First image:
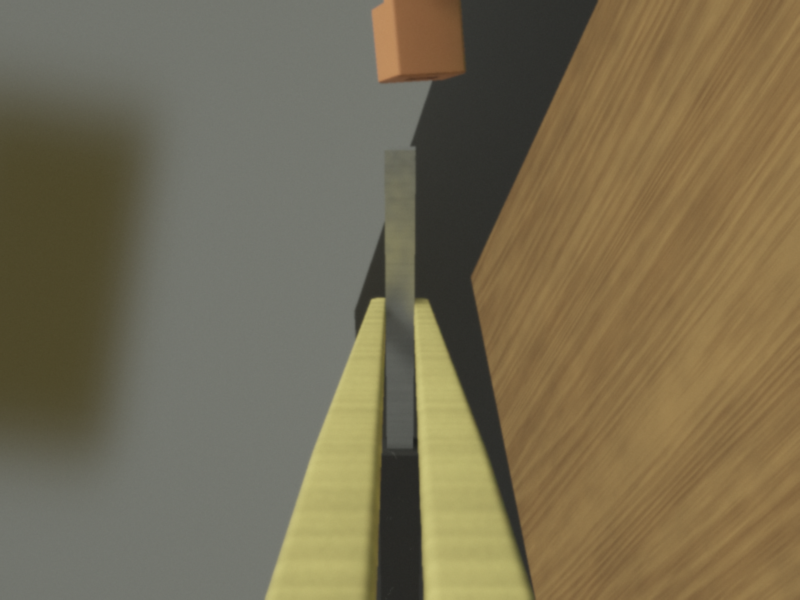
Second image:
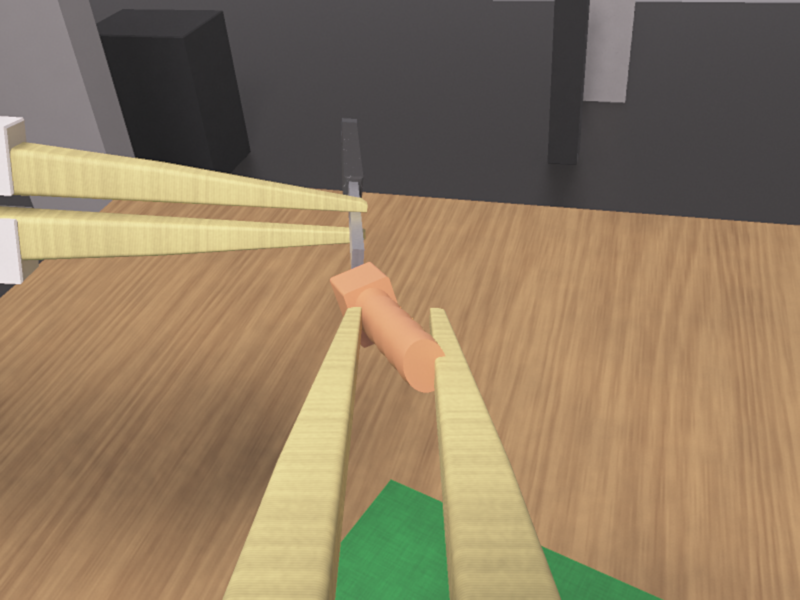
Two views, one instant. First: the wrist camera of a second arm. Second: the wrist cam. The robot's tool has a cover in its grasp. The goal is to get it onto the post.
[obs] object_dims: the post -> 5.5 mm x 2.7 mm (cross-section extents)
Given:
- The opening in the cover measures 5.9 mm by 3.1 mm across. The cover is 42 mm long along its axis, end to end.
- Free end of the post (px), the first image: (400, 148)
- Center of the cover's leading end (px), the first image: (421, 78)
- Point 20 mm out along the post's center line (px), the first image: (400, 29)
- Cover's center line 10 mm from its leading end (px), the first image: (416, 17)
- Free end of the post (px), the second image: (357, 260)
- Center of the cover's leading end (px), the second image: (359, 295)
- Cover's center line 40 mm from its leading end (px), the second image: (422, 362)
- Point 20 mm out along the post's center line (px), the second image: (359, 293)
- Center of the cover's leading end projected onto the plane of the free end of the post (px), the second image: (357, 275)
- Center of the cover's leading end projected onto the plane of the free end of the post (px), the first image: (421, 147)
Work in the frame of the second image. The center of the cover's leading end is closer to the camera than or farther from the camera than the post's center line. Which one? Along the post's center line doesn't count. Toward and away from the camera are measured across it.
Farther
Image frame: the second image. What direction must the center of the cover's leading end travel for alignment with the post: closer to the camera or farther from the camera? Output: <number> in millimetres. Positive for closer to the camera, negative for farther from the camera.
3.7
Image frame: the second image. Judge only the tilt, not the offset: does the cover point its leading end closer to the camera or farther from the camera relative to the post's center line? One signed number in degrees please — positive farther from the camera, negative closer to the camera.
4
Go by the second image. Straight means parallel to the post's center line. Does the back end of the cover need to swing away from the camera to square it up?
Yes
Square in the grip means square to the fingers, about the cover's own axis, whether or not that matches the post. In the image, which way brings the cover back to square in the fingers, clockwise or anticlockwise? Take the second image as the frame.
clockwise
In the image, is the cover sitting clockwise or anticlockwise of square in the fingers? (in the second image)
anticlockwise
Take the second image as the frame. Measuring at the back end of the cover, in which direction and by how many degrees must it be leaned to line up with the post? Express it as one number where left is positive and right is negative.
+14°
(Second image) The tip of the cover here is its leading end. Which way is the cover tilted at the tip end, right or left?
Left
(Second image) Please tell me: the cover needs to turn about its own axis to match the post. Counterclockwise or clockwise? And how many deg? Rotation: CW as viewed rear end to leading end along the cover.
Clockwise, 22°
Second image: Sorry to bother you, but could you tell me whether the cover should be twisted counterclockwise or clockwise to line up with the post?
Clockwise
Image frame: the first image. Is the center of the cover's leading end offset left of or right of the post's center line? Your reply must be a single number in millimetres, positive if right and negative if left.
3.7
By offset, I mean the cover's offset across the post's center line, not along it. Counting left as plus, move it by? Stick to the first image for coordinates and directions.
3.7 mm
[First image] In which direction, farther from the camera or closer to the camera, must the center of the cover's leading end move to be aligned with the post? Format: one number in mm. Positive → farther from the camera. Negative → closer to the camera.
-0.3
